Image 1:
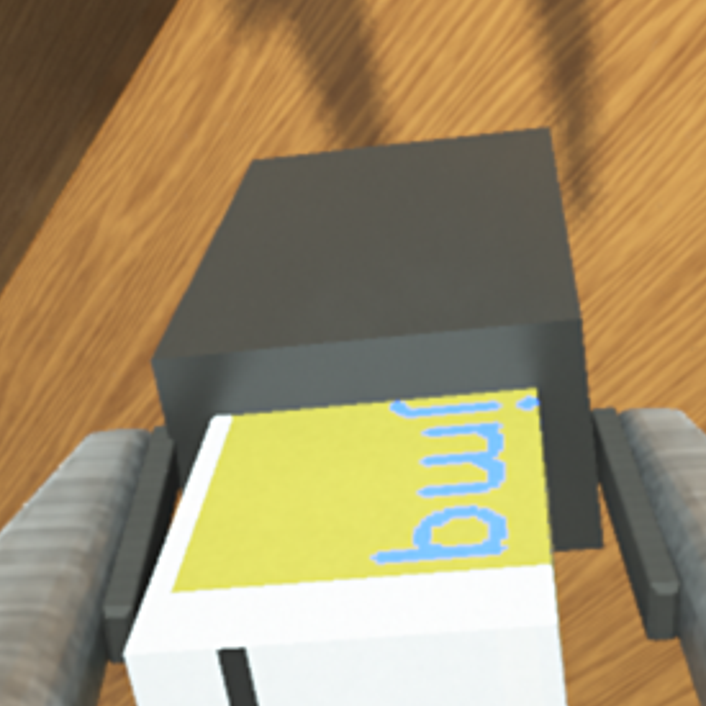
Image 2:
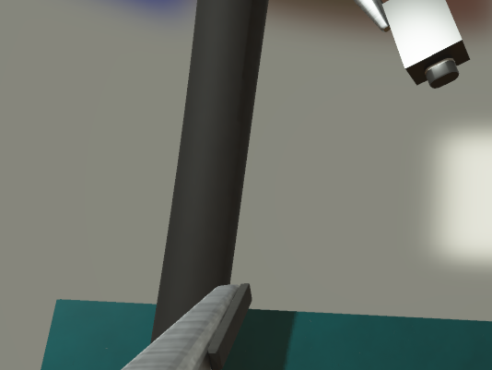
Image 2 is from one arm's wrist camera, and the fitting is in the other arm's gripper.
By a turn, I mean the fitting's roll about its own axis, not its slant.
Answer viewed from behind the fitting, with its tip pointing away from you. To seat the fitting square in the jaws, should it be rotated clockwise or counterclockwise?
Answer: Clockwise
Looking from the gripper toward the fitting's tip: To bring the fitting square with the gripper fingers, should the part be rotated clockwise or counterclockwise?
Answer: Clockwise
